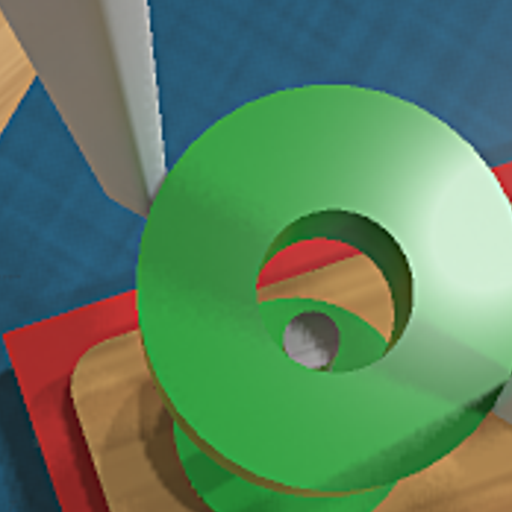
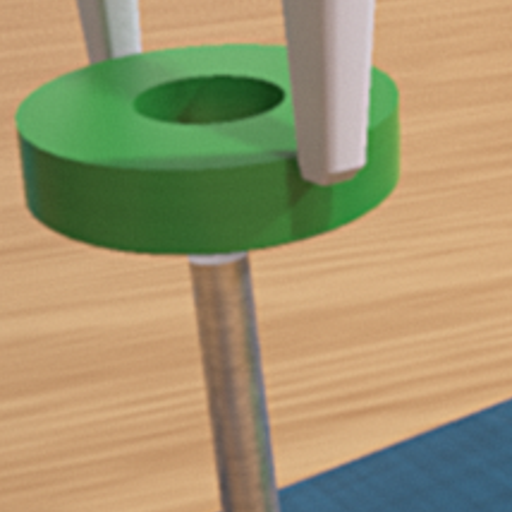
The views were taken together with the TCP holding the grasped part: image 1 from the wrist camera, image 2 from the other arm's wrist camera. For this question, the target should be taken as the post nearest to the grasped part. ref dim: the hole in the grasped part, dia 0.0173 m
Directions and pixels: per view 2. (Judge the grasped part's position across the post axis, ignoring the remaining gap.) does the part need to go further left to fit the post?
yes
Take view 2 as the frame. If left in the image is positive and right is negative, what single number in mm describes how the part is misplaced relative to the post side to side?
-1 mm
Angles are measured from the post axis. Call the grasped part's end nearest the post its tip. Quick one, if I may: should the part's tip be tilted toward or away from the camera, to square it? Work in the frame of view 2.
Toward
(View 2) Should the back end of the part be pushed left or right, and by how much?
Left, 3°
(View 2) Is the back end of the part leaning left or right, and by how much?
Right, 3°
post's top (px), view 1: (311, 339)
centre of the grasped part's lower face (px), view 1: (321, 314)
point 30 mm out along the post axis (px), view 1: (330, 254)
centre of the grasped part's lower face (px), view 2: (214, 176)
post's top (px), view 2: (218, 253)
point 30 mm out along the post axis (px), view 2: (186, 0)
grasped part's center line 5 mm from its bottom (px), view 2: (212, 136)
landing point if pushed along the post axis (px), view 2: (224, 252)
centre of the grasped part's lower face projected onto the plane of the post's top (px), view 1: (316, 336)
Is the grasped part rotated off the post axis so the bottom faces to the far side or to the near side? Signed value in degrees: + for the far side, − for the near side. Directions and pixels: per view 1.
1
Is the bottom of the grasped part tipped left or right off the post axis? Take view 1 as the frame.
left
